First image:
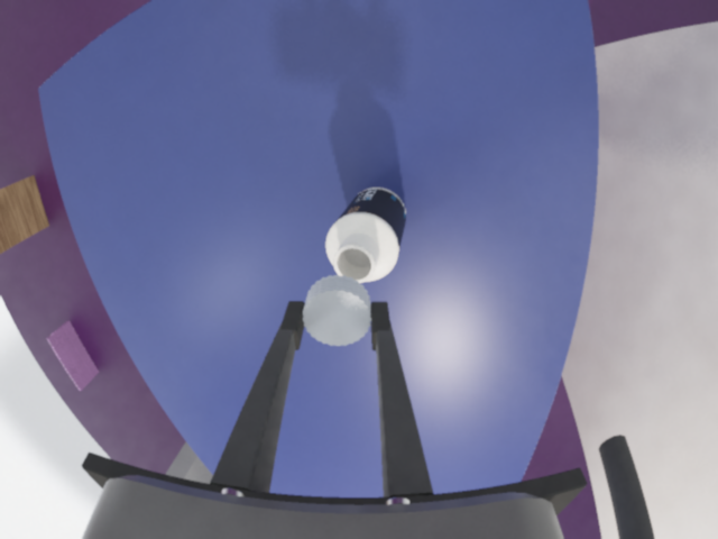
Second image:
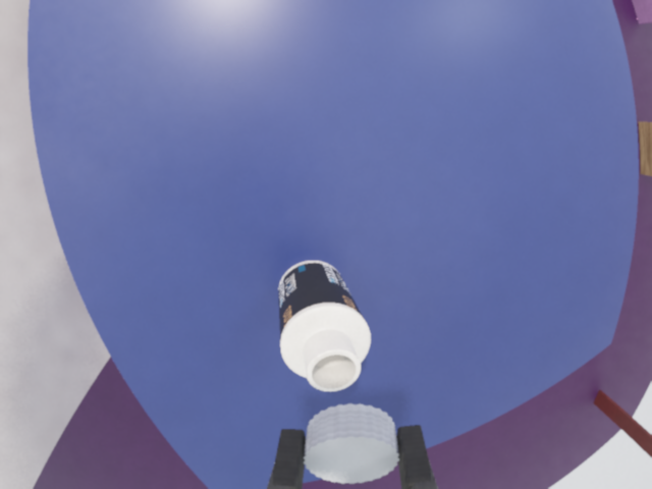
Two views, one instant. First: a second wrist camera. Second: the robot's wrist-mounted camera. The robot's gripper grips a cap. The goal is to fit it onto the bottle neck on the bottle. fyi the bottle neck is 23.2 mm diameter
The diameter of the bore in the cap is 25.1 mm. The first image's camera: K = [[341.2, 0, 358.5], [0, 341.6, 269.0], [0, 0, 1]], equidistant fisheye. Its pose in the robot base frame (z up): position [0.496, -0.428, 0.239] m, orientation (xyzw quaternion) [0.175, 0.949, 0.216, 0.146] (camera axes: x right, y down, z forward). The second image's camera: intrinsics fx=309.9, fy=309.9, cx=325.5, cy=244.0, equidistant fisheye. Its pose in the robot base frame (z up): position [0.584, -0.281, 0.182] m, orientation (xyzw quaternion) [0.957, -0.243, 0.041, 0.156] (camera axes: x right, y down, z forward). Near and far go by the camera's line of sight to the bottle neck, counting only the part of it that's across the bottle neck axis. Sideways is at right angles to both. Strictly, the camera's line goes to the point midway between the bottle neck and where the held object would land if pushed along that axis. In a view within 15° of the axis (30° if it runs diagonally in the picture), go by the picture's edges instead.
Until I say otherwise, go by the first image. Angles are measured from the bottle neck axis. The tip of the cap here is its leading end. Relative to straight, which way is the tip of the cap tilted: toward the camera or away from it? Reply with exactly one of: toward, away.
away
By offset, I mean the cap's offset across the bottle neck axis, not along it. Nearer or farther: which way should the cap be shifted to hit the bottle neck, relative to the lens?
Nearer
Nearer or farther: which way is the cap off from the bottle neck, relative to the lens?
Farther
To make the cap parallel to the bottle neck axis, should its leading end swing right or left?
Right
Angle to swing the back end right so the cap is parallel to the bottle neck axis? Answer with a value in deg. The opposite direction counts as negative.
-10
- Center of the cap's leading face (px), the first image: (338, 303)
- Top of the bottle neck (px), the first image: (353, 264)
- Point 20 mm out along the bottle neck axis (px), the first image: (345, 283)
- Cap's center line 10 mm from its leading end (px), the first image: (337, 315)
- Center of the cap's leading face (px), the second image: (351, 431)
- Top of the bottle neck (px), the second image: (334, 372)
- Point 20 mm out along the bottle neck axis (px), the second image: (343, 405)
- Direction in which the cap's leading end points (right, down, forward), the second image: [0.05, -0.31, 0.95]
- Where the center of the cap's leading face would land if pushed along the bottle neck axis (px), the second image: (332, 369)
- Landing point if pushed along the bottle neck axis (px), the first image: (354, 267)
